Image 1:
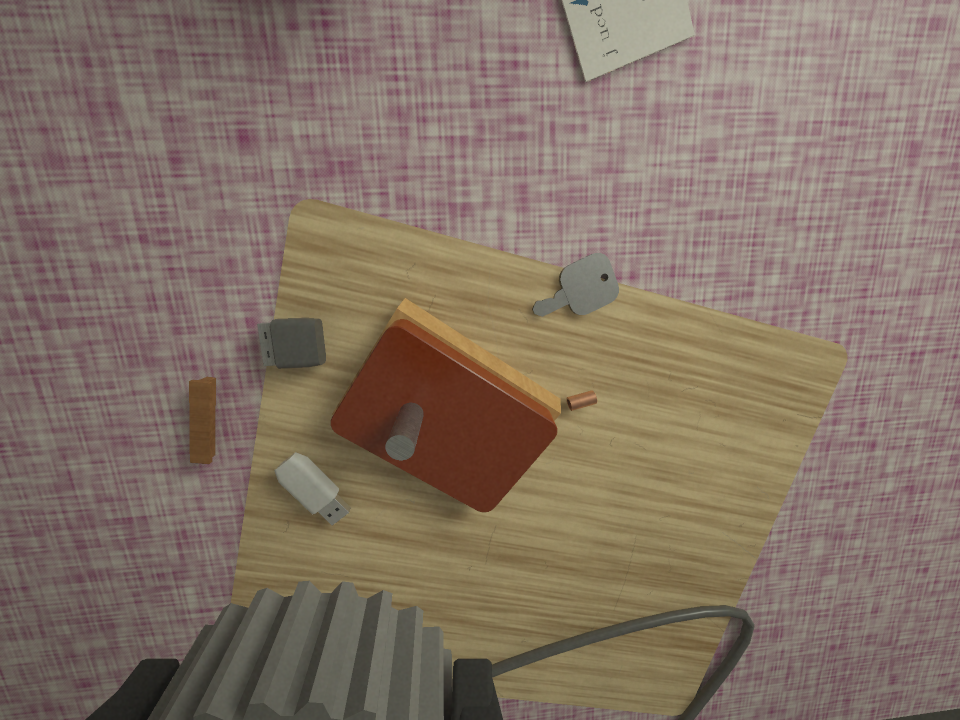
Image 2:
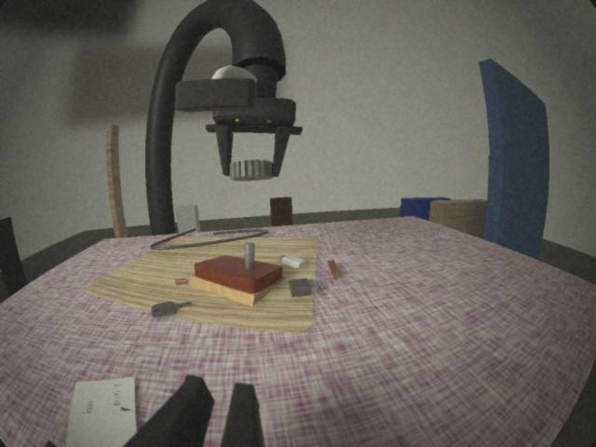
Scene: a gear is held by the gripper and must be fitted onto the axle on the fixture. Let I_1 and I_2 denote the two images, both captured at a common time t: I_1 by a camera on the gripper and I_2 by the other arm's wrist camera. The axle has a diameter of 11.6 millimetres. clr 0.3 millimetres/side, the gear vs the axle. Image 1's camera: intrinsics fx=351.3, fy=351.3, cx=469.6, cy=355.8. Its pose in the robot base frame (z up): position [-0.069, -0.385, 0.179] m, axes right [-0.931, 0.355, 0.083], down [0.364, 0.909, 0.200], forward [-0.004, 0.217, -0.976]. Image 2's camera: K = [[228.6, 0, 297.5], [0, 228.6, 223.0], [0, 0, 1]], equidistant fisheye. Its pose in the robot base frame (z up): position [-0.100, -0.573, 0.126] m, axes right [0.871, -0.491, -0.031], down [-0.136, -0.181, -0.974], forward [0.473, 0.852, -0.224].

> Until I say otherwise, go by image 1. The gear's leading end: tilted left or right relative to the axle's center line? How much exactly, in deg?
left, 4°
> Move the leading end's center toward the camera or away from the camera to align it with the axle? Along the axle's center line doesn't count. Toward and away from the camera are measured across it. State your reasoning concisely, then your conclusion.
Image 1: leading end at (327, 670), axle at (400, 447)
Image 2: leading end at (251, 178), axle at (249, 243)
Let g be the gap along the axis, d the offset away from image 1's camera, and s the offset to the right in image 1
s ≈ 0.3 mm
In image 1 it looks 44.8 mm out along the axis: 0.57 g + 0.82 d = 44.8
In image 2 it looks 73.2 mm out along the axis: 0.98 g + 0.17 d + 0.07 s = 73.2
Solving: g = 74.1 mm, d = 3.1 mm
Answer: toward
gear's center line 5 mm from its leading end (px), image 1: (318, 702)
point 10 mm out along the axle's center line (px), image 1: (394, 463)
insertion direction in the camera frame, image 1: [0.00, -0.32, 0.95]
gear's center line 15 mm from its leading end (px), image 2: (251, 165)
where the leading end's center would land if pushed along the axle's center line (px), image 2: (250, 243)
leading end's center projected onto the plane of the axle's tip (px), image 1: (398, 454)
